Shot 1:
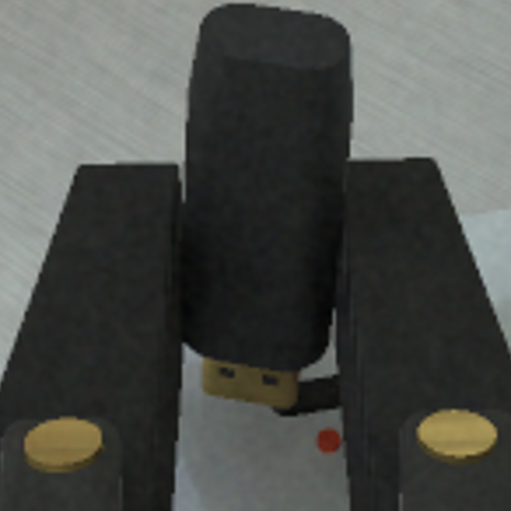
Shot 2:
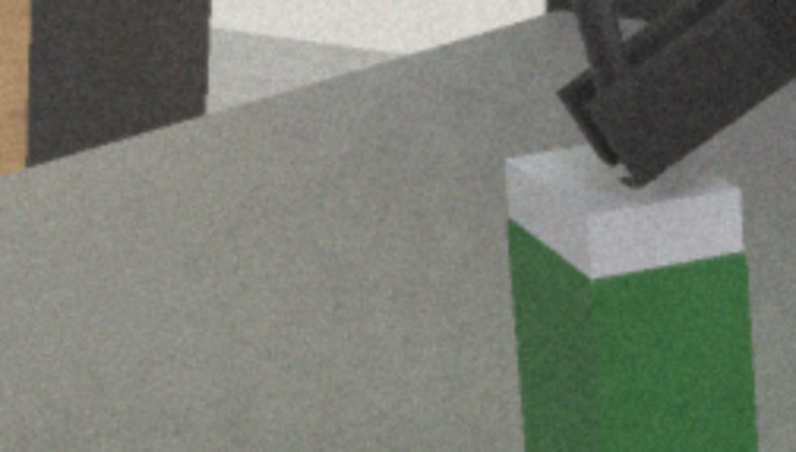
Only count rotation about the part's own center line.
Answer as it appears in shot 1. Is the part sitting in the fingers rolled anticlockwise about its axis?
no
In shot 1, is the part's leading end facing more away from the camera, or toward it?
away
